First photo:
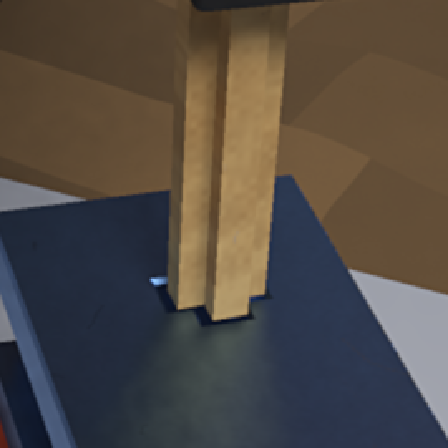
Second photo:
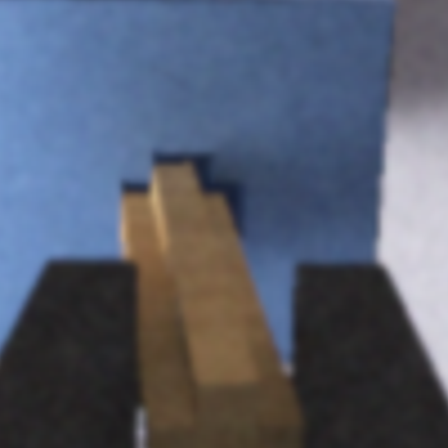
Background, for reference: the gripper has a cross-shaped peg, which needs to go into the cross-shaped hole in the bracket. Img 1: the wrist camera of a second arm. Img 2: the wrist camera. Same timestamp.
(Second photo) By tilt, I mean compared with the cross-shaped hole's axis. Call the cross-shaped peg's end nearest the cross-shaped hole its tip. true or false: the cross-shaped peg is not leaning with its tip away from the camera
false
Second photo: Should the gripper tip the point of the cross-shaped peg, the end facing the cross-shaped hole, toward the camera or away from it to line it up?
Toward the camera
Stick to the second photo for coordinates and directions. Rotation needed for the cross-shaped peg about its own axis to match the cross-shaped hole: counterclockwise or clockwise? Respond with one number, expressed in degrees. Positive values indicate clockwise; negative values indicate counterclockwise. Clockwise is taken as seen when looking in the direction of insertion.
1
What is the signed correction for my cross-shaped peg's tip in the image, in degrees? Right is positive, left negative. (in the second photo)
3°
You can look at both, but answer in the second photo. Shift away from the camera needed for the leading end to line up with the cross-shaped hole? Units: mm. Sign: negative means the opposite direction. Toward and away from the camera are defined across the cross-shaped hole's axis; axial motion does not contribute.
0.0
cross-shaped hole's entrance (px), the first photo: (211, 288)
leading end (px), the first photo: (215, 291)
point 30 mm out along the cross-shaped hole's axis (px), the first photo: (244, 12)
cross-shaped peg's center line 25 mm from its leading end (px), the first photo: (229, 59)
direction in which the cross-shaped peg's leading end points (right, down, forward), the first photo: [0.04, 0.70, 0.71]
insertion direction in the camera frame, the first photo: [0.00, 0.67, 0.74]
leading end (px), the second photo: (171, 213)
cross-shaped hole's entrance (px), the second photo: (183, 211)
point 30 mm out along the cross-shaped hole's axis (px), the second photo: (188, 335)
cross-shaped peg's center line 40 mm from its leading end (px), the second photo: (209, 378)
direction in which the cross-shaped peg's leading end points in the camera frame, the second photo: [-0.08, -0.29, 0.95]
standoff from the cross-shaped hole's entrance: 0.5 mm
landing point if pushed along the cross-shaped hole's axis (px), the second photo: (171, 212)
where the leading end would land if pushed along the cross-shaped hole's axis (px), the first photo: (215, 295)
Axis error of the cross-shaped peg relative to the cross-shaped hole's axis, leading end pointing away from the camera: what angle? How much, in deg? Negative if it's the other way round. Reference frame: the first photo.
-2
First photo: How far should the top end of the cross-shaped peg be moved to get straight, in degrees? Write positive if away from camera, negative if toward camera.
-2°
